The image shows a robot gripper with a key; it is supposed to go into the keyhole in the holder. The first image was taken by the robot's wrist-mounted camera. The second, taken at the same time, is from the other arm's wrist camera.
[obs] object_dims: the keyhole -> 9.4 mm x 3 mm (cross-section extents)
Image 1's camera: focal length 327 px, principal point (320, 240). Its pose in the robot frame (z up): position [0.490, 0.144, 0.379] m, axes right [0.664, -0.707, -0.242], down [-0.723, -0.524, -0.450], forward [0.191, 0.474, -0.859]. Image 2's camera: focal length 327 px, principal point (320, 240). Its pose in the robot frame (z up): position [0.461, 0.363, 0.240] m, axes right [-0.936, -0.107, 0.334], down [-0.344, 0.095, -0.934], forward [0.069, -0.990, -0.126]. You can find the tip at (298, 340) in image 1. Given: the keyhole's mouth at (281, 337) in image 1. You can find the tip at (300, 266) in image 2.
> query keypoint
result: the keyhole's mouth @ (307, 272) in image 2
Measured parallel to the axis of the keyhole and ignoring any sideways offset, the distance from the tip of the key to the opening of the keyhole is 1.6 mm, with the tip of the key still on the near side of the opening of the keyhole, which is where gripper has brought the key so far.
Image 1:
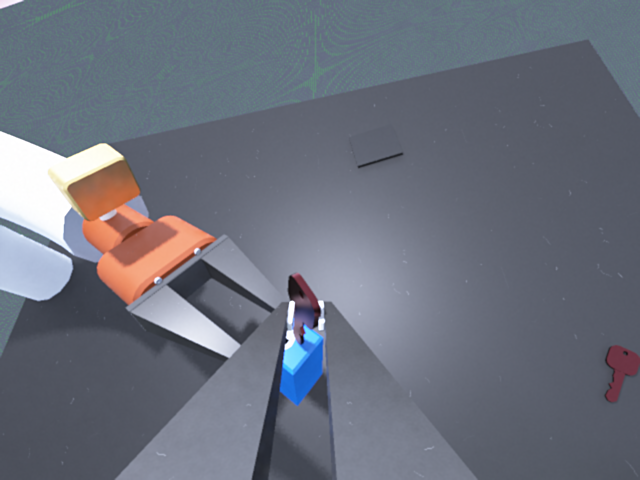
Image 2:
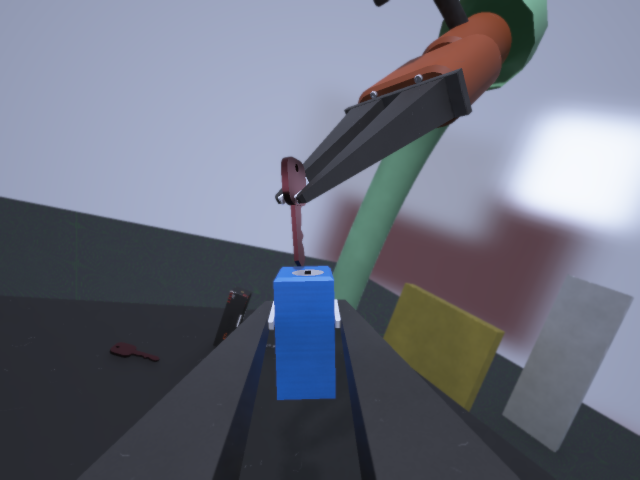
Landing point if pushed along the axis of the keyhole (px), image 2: (300, 269)
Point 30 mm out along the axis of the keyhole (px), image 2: (306, 207)
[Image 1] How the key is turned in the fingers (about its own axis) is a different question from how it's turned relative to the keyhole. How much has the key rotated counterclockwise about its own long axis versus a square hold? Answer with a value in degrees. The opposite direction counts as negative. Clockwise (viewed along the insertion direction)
32
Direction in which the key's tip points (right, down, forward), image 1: [-0.11, 0.66, 0.74]
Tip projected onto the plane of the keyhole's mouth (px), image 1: (298, 341)
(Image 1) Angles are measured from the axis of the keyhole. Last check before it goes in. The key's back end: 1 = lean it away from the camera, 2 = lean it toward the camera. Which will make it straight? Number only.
1
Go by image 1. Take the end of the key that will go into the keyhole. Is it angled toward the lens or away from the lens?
Away from the lens
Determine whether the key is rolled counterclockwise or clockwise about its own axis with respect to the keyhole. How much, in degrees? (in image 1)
Clockwise, 20°
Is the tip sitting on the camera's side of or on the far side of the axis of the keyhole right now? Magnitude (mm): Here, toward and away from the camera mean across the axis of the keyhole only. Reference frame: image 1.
Camera's side, 4 mm
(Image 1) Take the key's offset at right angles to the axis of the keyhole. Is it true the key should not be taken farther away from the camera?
No
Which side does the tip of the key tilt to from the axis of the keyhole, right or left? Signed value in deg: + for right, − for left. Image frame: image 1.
-5
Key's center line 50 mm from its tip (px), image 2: (293, 163)
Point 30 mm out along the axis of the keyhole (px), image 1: (276, 309)
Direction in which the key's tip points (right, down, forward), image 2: [0.07, 1.00, 0.01]
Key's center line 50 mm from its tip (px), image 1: (304, 290)
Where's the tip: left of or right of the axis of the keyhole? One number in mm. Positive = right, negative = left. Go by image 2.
-3
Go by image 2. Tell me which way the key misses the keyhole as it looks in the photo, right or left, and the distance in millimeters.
Left, 3 millimeters
